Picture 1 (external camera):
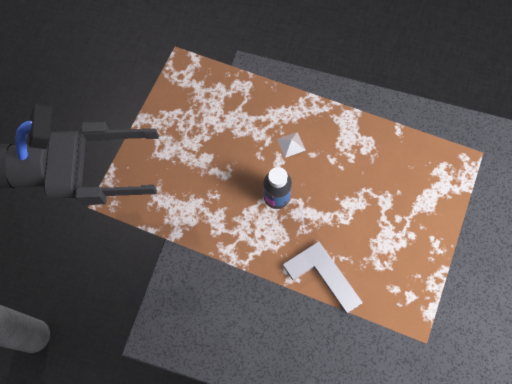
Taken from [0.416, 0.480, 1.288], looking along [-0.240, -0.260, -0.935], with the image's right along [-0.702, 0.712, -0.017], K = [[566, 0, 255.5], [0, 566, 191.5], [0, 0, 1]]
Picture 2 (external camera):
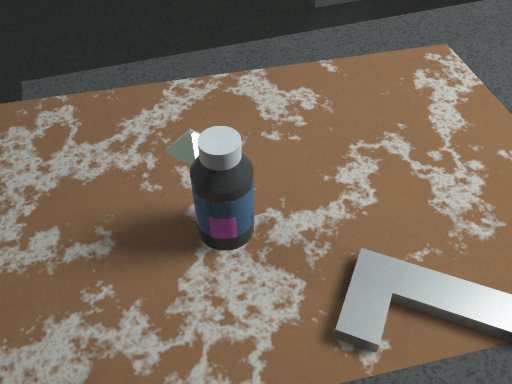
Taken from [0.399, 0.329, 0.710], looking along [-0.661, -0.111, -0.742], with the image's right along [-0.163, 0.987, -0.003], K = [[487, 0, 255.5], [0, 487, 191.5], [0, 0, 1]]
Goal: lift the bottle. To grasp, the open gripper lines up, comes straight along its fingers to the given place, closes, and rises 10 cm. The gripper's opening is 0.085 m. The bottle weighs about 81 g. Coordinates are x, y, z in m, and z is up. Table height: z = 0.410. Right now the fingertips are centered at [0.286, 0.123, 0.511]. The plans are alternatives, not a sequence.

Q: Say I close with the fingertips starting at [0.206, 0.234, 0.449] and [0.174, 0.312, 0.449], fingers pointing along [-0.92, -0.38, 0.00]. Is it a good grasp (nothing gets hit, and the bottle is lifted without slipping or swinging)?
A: No

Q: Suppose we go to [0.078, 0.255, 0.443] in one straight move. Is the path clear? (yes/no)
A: no

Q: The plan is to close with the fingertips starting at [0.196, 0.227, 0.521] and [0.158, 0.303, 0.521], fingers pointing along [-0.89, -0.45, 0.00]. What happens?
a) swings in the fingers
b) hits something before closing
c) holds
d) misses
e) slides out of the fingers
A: d

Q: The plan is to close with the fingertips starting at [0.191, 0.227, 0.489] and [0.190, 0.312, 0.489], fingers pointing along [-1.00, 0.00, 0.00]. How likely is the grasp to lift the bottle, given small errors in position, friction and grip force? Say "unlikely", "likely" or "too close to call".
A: unlikely

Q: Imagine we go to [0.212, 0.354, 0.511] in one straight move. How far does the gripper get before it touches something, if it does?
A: All the way

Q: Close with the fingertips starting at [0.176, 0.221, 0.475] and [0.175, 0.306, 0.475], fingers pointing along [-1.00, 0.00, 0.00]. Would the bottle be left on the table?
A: No

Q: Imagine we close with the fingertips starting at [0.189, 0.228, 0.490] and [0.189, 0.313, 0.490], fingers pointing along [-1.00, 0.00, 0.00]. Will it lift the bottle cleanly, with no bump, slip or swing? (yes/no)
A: no

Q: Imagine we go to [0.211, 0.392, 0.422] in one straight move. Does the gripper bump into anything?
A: Yes.

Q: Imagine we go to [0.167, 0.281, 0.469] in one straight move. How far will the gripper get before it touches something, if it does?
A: All the way

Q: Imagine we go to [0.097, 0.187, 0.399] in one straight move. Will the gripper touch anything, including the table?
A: Yes
